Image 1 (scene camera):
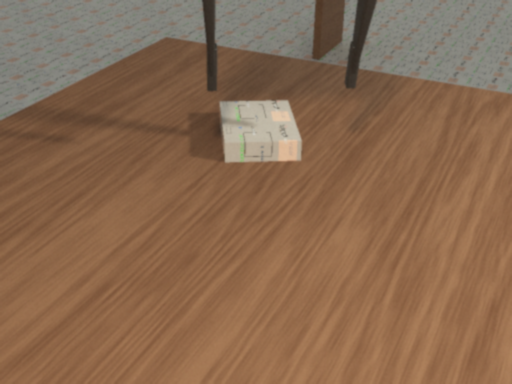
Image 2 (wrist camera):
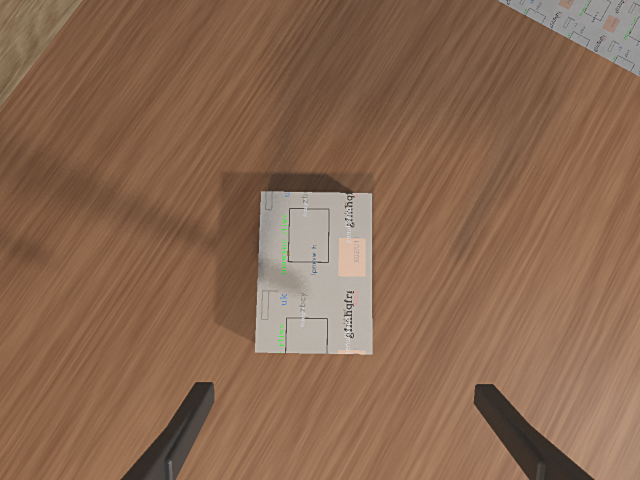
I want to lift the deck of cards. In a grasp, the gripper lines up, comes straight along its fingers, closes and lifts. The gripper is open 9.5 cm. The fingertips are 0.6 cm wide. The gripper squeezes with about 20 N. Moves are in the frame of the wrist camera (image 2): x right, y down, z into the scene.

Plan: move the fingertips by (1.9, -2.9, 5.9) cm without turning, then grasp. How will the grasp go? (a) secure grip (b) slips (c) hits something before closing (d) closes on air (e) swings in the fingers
c

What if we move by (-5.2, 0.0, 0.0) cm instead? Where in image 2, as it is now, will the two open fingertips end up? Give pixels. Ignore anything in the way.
(71, 392) and (331, 394)

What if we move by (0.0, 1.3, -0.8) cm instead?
(206, 442) and (485, 443)

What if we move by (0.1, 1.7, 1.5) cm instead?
(229, 415) and (459, 417)

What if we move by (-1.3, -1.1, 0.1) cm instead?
(179, 360) and (437, 362)

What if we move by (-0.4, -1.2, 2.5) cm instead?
(223, 339) and (438, 341)
